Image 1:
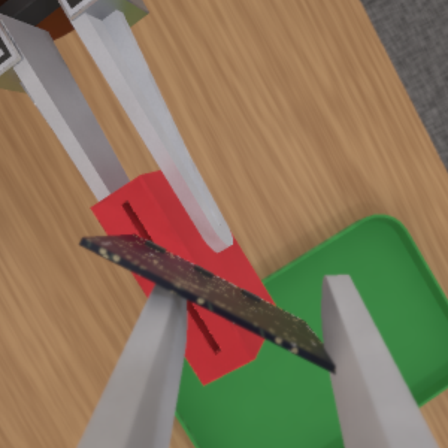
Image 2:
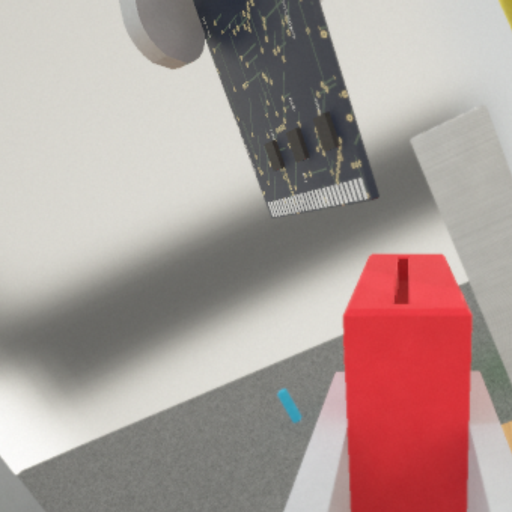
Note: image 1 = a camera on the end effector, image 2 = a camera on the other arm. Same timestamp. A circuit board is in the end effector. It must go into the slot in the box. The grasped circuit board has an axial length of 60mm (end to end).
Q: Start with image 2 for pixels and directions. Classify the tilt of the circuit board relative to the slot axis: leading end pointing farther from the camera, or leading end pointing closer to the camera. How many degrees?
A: Farther, 1°
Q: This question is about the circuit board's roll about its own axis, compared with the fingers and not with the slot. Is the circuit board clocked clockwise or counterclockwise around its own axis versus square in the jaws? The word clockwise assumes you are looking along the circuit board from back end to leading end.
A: Clockwise
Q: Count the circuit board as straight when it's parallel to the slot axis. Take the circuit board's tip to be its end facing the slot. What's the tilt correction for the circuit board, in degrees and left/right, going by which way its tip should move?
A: 16° left
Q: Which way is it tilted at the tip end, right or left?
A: right
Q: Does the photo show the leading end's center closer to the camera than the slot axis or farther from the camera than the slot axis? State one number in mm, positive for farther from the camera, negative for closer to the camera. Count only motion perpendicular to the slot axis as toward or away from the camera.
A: 8
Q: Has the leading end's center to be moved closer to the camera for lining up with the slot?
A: Yes
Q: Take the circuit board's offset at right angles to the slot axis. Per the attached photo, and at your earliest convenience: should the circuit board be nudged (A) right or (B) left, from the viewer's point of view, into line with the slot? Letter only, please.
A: A
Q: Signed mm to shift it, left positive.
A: -17 mm
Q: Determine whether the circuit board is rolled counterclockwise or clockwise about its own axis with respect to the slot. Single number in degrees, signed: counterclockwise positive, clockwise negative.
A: 32
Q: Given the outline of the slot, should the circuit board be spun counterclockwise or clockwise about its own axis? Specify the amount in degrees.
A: Clockwise, 32°
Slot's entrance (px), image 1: [171, 279]
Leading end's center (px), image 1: [219, 280]
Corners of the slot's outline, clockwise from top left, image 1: [120, 205], [127, 201], [221, 350], [214, 354]
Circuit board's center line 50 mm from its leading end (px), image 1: [215, 302]
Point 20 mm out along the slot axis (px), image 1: [149, 297]
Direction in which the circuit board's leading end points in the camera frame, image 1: [-0.06, -0.07, 1.00]
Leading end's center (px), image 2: [316, 210]
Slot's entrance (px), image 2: [402, 275]
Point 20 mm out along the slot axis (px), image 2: [401, 173]
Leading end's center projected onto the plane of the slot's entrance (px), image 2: [319, 271]
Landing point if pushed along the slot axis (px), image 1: [230, 269]
